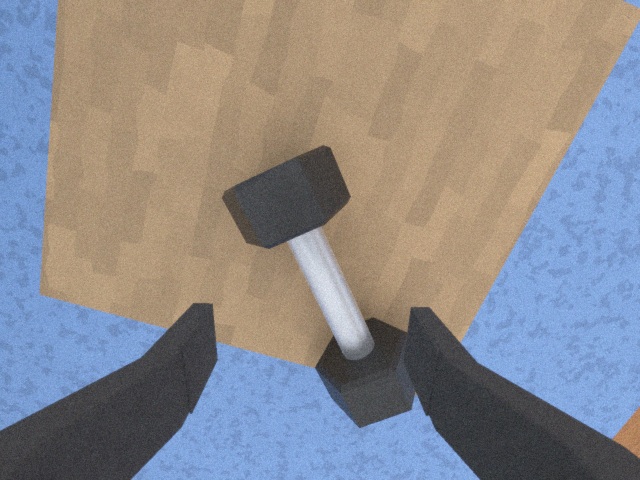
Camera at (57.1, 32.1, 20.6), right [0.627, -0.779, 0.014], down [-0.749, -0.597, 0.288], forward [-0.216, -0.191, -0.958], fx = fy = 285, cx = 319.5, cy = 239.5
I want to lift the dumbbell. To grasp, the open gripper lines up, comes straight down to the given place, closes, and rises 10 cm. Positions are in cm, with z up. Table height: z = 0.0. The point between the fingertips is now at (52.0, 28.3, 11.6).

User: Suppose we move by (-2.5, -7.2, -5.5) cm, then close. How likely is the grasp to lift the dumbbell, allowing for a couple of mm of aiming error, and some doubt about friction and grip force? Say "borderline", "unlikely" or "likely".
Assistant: unlikely
